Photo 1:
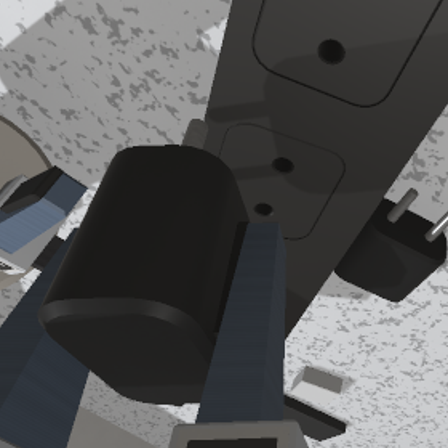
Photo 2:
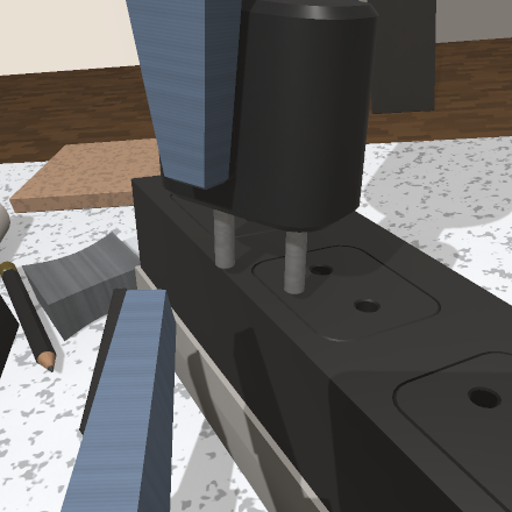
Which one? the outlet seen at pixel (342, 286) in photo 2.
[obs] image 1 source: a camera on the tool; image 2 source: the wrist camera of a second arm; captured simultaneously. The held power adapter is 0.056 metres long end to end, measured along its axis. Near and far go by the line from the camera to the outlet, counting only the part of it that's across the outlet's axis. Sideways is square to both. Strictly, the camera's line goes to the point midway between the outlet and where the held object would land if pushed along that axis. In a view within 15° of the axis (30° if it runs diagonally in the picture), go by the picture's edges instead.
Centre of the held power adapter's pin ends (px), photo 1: [210, 155]
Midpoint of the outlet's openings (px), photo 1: [272, 189]
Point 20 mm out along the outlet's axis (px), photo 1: [263, 245]
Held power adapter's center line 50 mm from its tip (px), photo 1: [157, 337]
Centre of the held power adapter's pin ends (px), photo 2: [258, 277]
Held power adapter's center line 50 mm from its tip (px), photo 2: [261, 30]
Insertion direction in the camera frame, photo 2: [-0.06, 0.85, 0.52]
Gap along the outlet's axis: 3 mm
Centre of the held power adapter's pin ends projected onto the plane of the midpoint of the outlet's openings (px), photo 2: [258, 288]
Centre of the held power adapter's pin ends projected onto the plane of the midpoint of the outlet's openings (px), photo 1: [213, 148]
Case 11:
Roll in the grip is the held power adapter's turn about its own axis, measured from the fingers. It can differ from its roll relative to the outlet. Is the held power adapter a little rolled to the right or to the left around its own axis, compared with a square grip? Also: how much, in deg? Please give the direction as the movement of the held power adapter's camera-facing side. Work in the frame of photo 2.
0°
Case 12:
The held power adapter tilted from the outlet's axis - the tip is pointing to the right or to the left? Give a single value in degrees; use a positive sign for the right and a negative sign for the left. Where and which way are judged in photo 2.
0
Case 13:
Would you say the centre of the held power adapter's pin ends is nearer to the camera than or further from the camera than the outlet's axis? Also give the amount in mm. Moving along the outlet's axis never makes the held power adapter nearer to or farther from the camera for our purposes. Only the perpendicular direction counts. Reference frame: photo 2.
Nearer, 3 mm
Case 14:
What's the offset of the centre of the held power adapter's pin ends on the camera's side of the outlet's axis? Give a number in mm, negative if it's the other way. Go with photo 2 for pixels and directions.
3
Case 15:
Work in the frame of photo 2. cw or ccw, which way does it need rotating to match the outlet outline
cw
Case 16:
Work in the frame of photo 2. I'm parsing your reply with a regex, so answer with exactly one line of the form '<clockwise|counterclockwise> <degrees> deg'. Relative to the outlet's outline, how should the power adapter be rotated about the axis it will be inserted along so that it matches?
clockwise 26 deg
